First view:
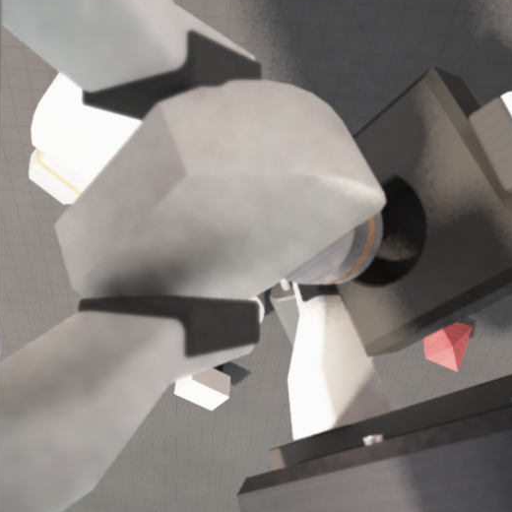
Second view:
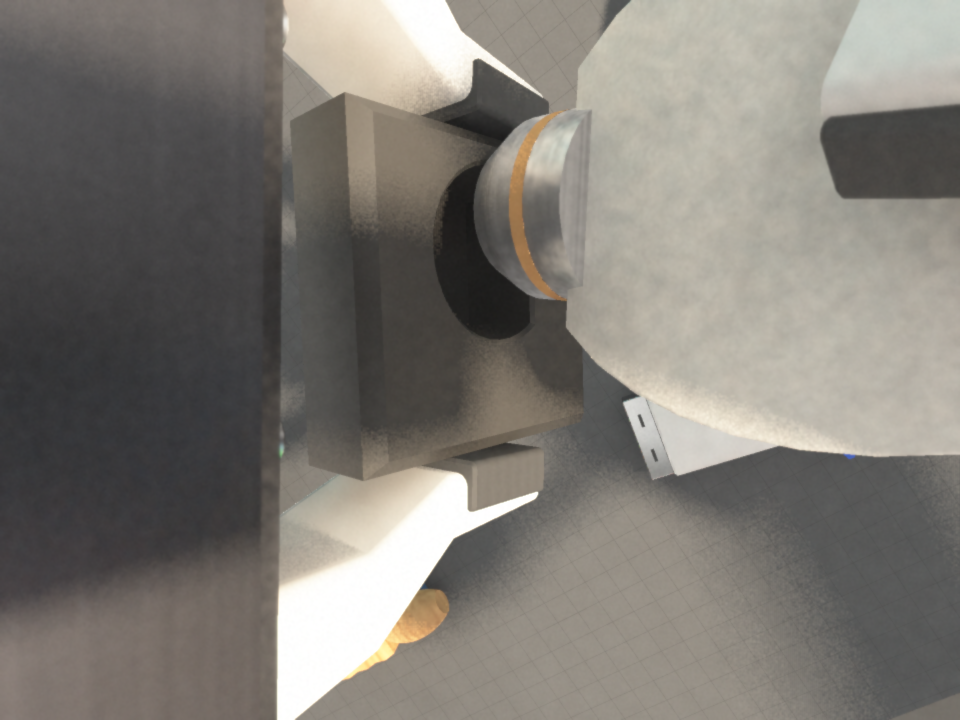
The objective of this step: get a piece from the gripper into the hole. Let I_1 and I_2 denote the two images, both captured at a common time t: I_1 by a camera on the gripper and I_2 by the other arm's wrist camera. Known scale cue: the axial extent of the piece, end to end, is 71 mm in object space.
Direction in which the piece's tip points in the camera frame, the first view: [0.69, 0.04, 0.72]

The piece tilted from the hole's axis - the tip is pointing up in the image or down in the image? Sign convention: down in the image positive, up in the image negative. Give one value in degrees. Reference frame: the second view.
-5.3
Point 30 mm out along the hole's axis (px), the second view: (685, 227)
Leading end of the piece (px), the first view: (344, 230)
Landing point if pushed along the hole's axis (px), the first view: (347, 230)
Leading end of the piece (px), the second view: (520, 212)

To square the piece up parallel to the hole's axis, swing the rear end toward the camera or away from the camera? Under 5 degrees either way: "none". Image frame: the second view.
none

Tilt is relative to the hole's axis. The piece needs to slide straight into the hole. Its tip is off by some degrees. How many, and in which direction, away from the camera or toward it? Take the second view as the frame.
2.7 degrees, away from the camera.

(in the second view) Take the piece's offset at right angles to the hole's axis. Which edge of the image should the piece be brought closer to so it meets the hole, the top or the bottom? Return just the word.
bottom

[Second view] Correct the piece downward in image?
Yes
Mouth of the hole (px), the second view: (500, 253)
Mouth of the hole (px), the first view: (372, 229)
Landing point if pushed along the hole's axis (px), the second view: (514, 214)
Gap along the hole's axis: 1.2 mm
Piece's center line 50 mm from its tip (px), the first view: (205, 213)

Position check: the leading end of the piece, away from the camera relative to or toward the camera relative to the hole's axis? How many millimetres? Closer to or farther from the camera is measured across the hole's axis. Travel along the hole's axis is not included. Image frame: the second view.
Away, 4.9 mm
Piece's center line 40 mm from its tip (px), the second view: (790, 193)
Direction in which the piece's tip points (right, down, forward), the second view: [-0.71, -0.12, 0.70]

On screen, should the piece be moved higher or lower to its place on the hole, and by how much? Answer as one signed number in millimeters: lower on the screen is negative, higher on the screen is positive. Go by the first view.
+0.7 mm

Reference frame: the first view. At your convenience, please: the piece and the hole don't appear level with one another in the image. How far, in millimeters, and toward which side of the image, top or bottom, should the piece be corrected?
Toward the top, 0.7 mm
